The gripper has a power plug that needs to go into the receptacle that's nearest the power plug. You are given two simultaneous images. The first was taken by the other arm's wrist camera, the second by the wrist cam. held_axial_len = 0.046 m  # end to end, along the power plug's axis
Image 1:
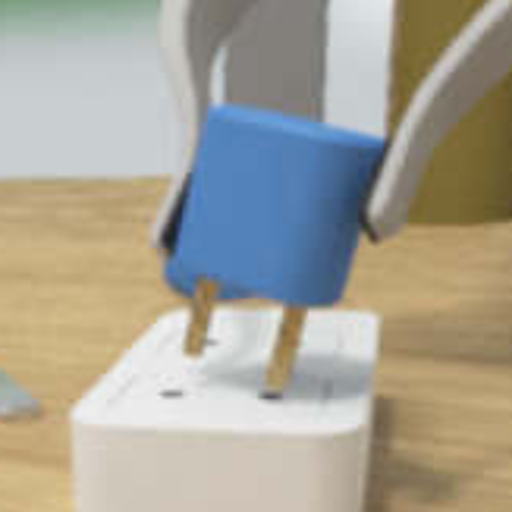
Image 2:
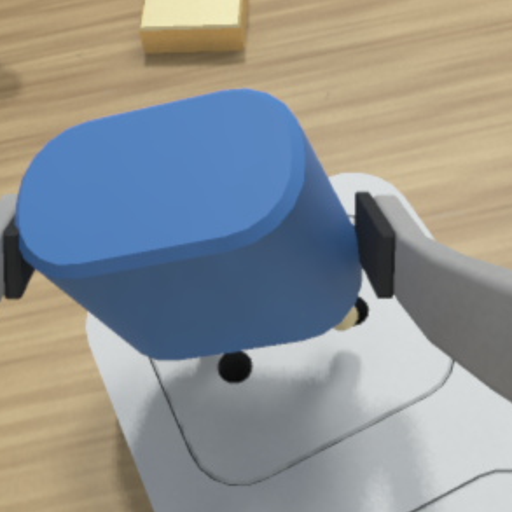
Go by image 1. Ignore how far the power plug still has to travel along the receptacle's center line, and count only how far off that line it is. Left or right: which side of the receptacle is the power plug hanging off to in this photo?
right
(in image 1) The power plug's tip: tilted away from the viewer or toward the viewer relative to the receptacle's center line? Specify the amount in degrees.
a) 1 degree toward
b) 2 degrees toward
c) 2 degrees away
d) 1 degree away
c
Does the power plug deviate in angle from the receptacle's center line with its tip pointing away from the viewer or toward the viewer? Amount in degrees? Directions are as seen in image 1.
2 degrees away
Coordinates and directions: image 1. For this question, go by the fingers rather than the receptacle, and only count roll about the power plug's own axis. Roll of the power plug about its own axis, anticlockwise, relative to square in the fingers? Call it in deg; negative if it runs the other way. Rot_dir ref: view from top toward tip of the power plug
2
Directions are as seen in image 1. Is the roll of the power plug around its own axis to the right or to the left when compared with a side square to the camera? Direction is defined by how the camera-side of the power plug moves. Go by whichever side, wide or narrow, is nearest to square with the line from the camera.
Left
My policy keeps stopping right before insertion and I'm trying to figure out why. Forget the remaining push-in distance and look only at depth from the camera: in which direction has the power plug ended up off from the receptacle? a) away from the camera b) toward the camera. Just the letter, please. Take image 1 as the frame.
b
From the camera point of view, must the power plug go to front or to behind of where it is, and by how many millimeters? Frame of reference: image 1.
To behind, 0.6 mm
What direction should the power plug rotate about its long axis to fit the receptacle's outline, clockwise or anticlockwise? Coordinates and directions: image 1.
Anticlockwise
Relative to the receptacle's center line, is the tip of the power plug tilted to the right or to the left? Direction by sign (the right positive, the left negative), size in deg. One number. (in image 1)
-13
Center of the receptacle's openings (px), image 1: [220, 395]
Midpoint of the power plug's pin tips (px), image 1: [231, 371]
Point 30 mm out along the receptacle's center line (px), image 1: [222, 239]
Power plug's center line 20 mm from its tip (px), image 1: [258, 269]
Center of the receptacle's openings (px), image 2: [294, 338]
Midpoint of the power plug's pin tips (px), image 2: [277, 327]
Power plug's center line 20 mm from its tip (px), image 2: [231, 273]
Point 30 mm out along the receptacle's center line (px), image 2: [278, 230]
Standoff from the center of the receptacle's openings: 4.9 mm
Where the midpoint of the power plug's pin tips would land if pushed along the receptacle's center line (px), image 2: [279, 342]
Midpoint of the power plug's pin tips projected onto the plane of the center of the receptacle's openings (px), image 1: [231, 396]
